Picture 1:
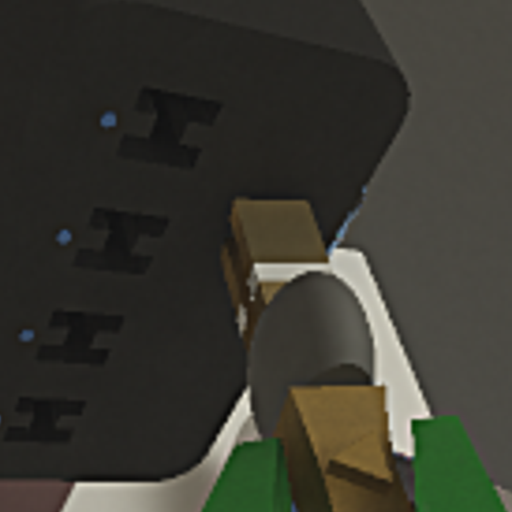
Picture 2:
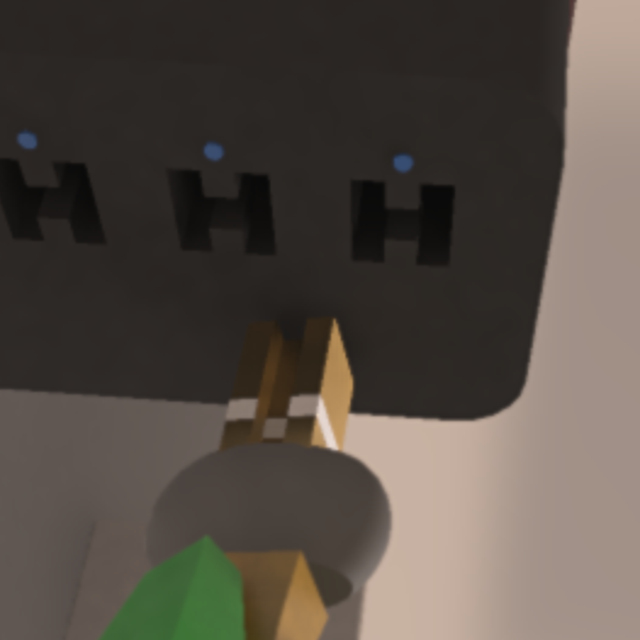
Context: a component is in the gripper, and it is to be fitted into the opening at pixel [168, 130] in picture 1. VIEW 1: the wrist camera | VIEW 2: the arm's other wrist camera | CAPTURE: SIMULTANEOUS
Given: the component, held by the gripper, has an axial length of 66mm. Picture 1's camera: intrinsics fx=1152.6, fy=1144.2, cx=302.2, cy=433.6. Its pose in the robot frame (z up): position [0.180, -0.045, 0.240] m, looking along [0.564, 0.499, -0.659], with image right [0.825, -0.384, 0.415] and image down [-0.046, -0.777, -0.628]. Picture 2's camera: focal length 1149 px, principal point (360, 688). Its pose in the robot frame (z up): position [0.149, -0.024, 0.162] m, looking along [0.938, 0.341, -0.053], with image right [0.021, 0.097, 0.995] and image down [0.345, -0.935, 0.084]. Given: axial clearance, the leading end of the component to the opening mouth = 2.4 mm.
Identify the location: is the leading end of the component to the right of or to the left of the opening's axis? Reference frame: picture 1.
Right
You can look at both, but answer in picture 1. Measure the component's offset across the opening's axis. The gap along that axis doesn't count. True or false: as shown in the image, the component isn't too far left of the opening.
True
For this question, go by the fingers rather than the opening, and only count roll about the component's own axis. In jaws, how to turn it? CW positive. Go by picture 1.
-25°
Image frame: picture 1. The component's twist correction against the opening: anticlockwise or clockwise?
The twist correction is clockwise.
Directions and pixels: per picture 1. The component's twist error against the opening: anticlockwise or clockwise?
The twist error is anticlockwise.
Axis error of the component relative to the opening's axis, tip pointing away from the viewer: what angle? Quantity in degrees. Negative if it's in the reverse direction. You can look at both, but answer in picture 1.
+1
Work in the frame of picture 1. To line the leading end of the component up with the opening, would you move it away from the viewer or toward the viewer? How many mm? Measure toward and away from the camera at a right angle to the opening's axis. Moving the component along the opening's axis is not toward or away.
21.6 mm toward
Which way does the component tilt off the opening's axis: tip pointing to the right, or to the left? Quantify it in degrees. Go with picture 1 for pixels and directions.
3° right
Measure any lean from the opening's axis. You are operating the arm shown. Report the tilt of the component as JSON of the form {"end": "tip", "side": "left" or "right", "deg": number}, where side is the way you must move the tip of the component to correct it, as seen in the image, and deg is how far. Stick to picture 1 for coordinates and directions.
{"end": "tip", "side": "left", "deg": 3}
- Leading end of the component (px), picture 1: (262, 227)
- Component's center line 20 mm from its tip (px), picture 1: (293, 324)
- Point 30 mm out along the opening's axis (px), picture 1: (225, 285)
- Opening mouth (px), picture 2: (401, 224)
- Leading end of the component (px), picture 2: (302, 351)
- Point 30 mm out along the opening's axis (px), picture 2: (377, 431)
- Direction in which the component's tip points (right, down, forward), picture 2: [0.12, -0.86, 0.49]
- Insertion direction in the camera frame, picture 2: [0.10, -0.89, 0.44]
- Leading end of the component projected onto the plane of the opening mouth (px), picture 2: (304, 336)
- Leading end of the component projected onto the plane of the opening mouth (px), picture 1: (258, 216)
